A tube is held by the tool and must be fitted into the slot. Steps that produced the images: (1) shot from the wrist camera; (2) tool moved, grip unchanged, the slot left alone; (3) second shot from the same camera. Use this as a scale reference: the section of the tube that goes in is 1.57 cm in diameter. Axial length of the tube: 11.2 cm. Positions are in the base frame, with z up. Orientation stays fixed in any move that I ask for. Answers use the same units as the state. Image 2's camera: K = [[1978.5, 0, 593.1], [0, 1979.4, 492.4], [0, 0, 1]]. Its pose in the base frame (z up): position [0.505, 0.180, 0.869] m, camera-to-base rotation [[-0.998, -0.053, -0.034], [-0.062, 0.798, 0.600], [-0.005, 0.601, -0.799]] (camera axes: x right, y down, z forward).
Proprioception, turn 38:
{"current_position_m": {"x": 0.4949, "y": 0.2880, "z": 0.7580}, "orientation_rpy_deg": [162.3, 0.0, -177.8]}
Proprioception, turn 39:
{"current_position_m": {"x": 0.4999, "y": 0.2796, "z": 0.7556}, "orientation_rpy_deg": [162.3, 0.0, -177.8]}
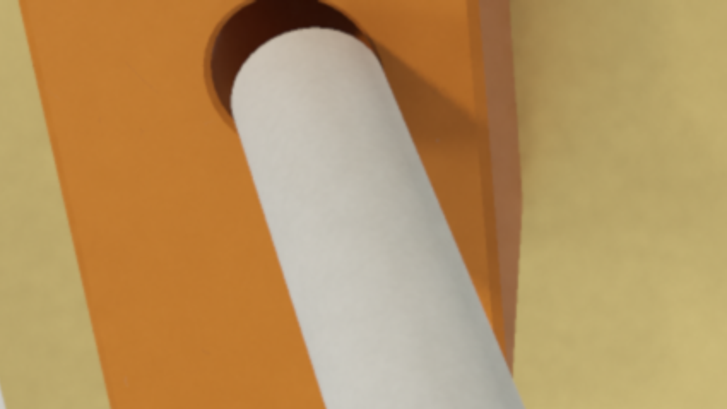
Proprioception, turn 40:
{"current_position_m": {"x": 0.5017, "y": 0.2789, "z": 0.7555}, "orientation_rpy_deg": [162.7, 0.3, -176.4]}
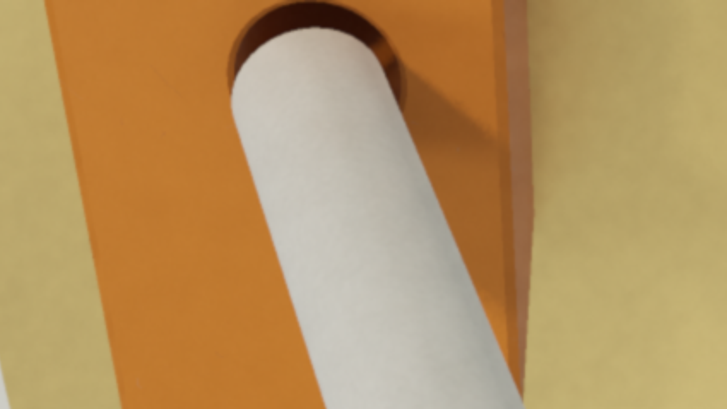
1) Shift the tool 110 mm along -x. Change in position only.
{"x": -0.1100, "y": 0.0000, "z": 0.0000}
